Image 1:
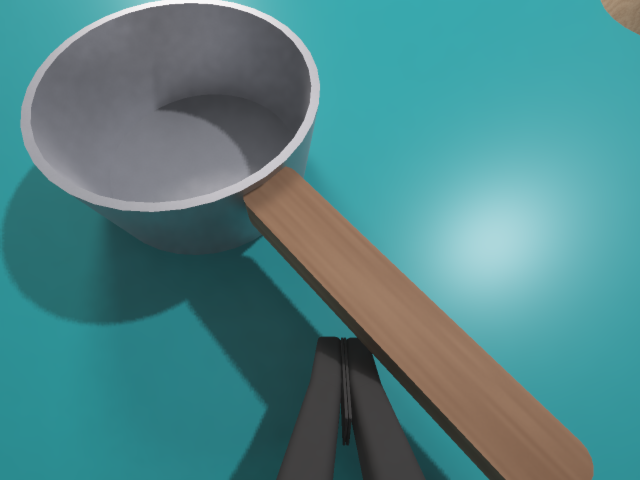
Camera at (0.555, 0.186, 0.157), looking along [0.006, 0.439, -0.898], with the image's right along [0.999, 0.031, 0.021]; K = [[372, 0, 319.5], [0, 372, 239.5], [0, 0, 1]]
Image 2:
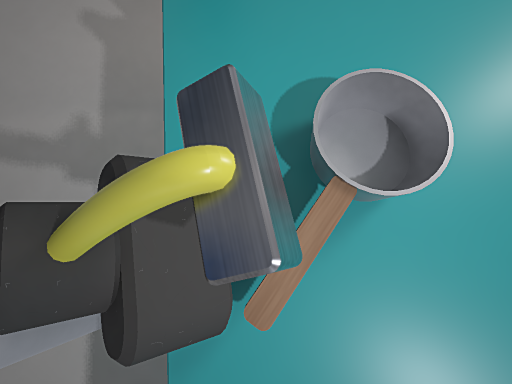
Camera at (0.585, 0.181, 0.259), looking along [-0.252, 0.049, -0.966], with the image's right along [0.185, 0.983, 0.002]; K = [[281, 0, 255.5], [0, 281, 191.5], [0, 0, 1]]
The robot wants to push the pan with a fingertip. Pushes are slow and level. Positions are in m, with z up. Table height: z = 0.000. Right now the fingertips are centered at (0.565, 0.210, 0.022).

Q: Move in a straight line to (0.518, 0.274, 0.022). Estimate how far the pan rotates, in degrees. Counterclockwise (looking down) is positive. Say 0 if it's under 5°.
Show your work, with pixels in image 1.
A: The push goes from (342, 349) to (232, 191).
In image 1, it goes mostly up.
The center of mass is at (210, 153).
The push's line passes through the center of mass.
Pushing up, through the center of mass, slides it with almost no turn.
Answer: 0

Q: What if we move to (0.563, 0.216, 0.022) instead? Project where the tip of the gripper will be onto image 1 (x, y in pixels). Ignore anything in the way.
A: (336, 330)

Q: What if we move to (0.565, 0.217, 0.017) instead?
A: (341, 332)

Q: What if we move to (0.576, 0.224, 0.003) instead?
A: (365, 323)

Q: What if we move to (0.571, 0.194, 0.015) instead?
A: (357, 400)

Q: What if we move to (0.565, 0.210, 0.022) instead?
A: (342, 349)

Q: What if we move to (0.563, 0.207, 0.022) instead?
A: (336, 357)
